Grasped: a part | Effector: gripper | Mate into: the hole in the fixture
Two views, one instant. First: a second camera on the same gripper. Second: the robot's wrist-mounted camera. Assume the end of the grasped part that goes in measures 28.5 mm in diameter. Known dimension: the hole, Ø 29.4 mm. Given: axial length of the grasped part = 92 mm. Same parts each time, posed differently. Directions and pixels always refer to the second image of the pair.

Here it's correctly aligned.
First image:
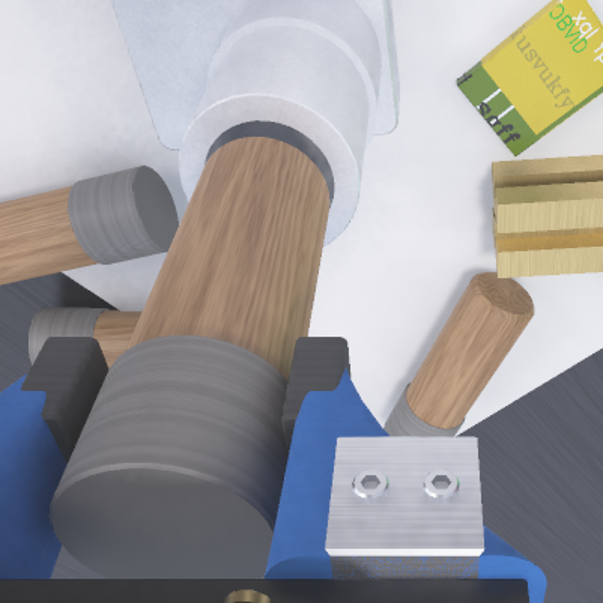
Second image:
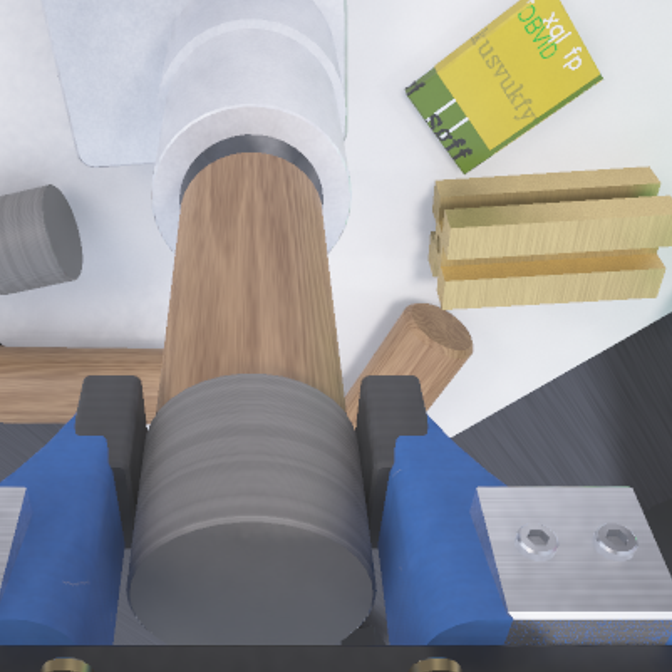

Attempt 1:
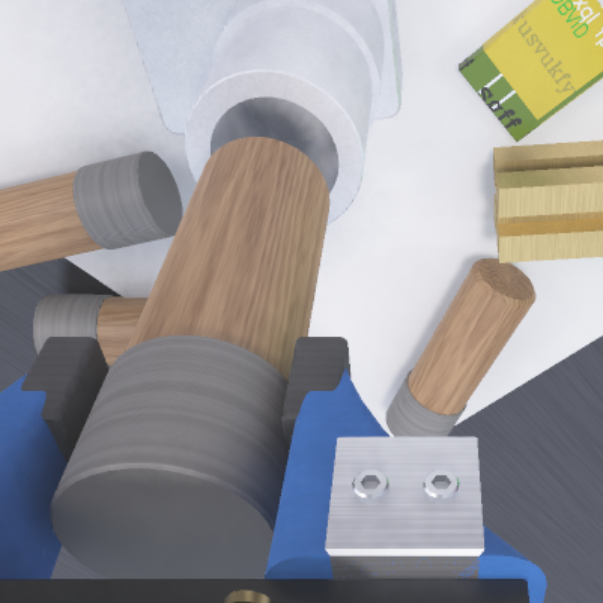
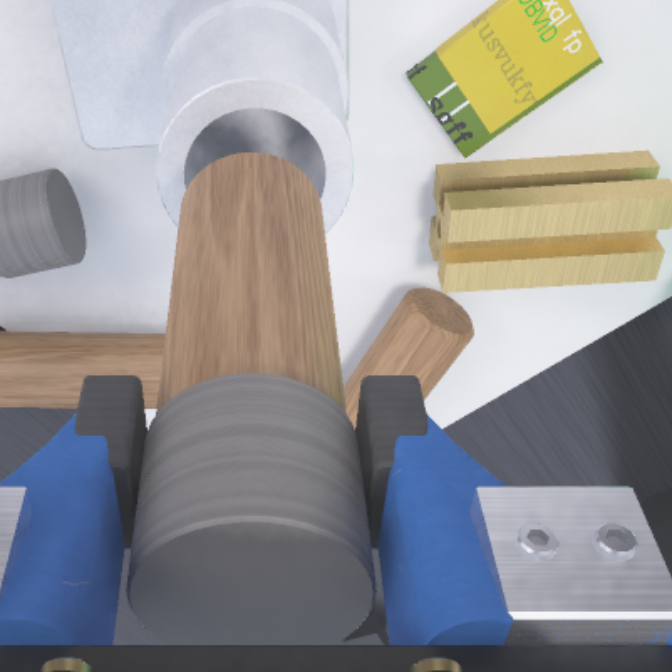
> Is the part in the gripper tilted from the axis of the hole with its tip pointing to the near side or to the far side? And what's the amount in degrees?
0.0°

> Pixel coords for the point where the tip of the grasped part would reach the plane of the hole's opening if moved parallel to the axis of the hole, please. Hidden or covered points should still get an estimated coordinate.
[251, 190]

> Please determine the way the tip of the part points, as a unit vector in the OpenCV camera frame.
[0.00, -0.70, 0.72]

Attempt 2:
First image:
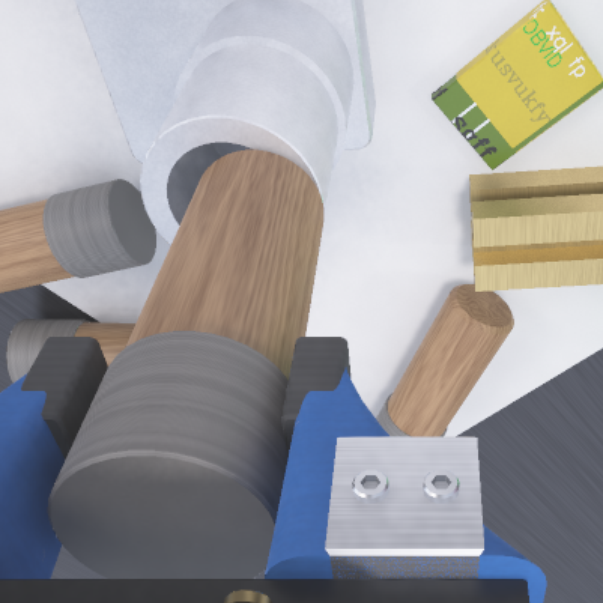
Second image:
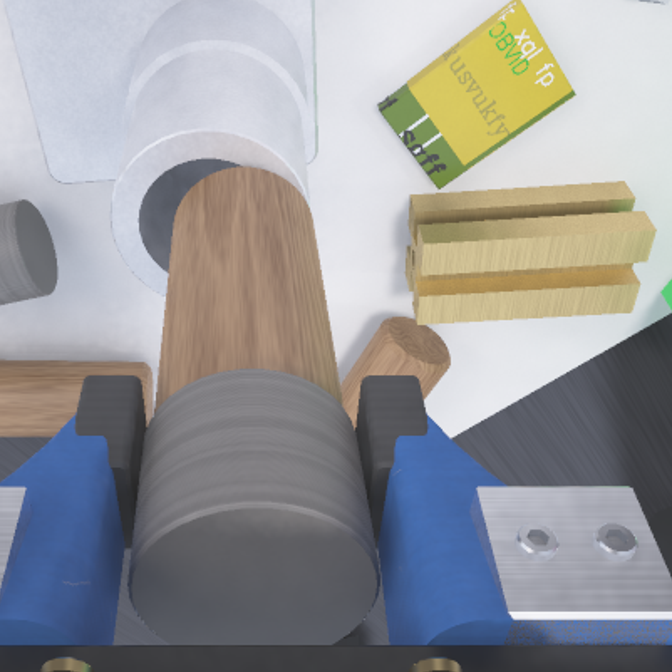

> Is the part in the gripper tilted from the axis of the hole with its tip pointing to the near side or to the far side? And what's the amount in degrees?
Far side, 3.0°

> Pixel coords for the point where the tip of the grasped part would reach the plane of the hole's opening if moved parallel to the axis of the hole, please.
[243, 227]

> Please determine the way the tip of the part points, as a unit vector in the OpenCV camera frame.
[-0.02, -0.66, 0.75]

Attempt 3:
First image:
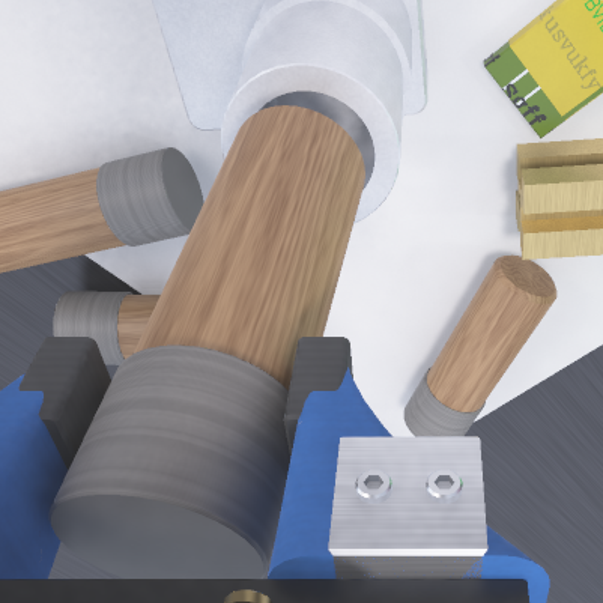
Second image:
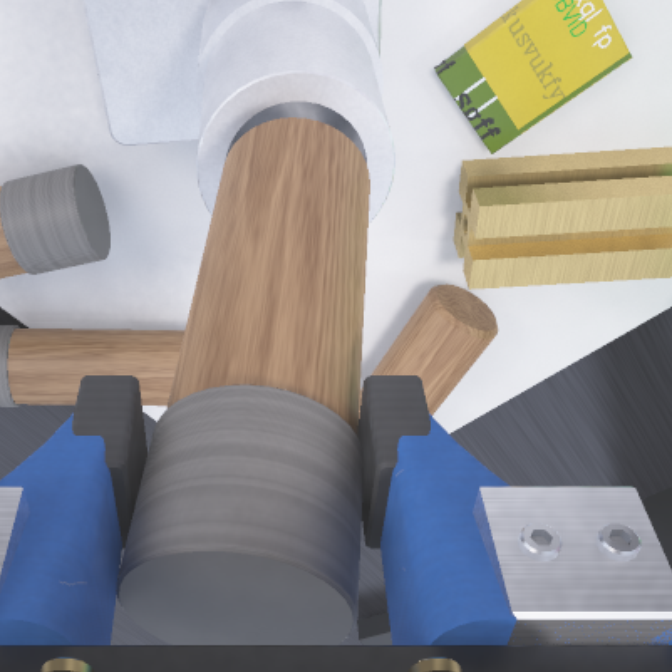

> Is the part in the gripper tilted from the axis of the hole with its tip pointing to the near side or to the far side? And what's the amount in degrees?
Near side, 6.6°

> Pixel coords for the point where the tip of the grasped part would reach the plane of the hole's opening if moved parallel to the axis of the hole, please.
[294, 153]

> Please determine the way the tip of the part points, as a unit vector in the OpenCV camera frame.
[0.12, -0.78, 0.62]

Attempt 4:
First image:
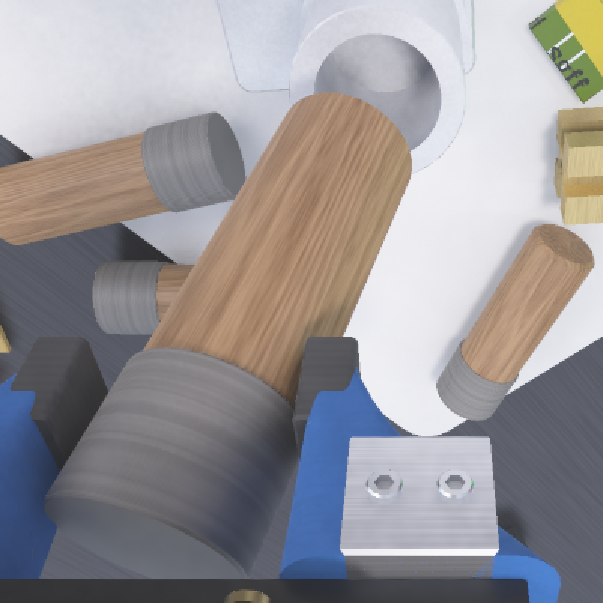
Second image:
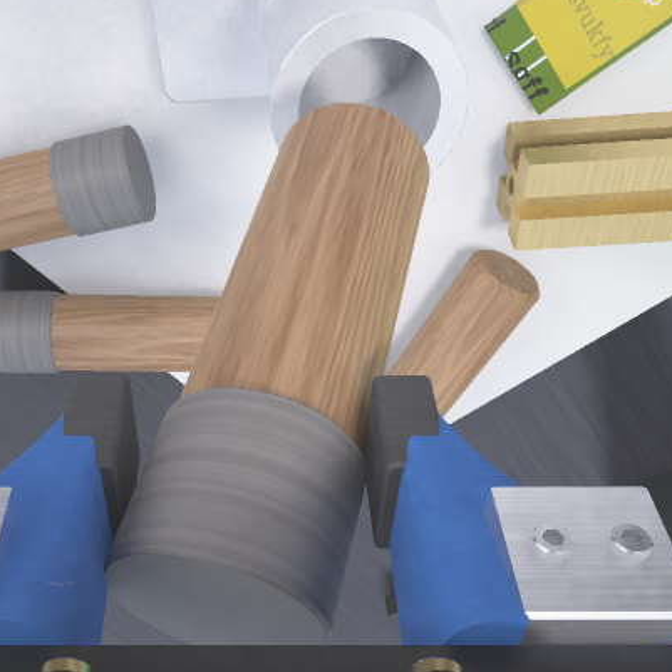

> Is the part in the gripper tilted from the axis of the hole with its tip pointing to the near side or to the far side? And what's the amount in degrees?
Near side, 6.7°

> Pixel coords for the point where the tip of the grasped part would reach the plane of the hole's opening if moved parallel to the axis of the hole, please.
[345, 112]

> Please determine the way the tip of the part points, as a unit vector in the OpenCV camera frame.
[0.26, -0.80, 0.54]

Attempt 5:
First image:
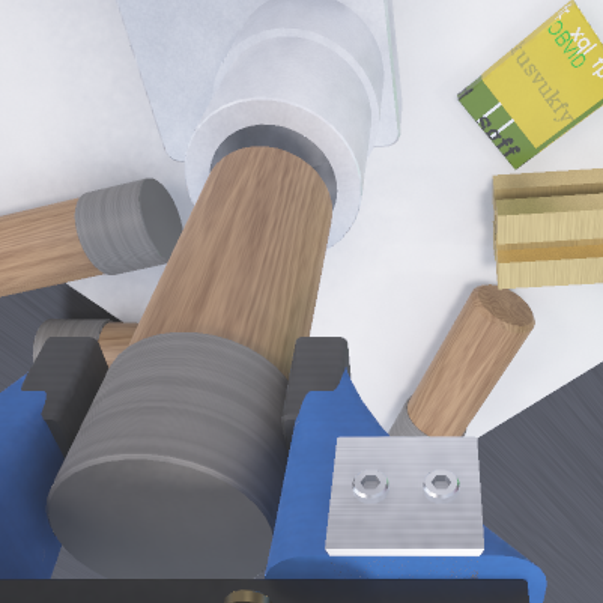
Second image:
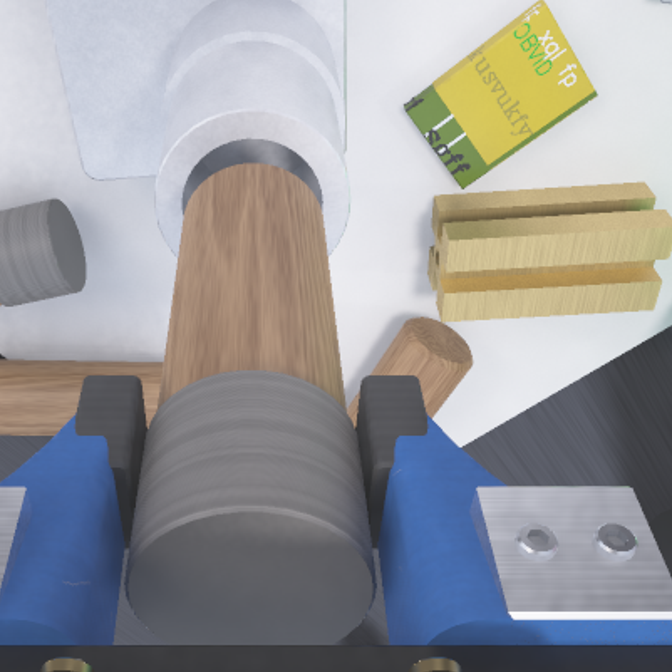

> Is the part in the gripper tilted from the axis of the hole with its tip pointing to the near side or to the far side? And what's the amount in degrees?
Far side, 0.2°

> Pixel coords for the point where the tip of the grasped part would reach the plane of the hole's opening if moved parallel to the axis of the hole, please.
[253, 209]

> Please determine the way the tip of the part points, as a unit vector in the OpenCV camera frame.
[0.01, -0.67, 0.74]
